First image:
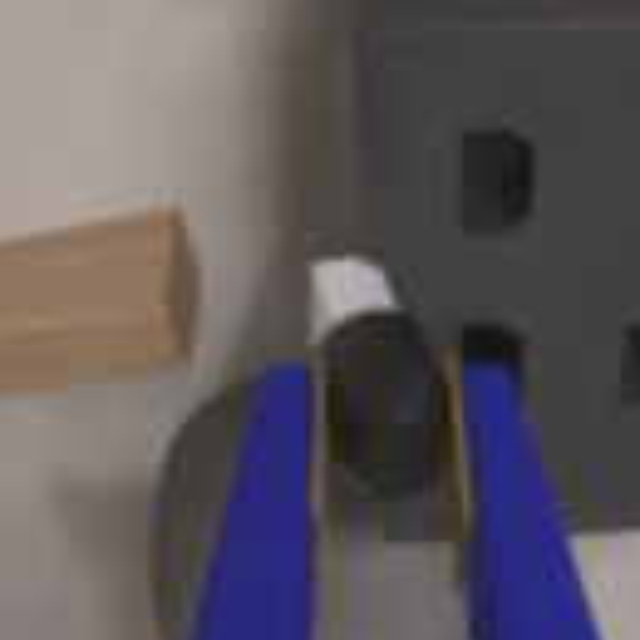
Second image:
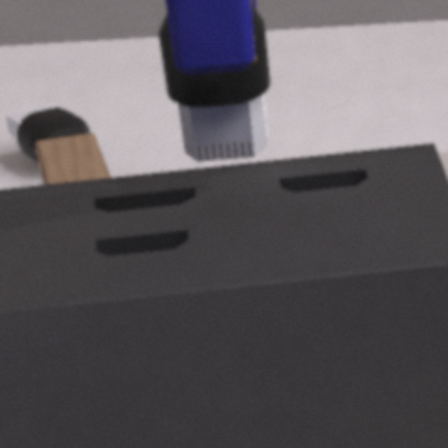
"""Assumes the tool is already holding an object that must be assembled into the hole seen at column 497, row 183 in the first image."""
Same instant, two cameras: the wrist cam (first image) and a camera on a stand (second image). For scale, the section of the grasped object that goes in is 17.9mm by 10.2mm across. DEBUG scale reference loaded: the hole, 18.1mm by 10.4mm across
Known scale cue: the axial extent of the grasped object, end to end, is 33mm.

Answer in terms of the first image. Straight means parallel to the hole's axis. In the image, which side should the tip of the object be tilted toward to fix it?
Right

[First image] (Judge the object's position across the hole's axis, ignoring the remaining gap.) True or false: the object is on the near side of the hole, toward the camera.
False

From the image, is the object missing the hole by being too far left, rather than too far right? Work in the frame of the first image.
Yes
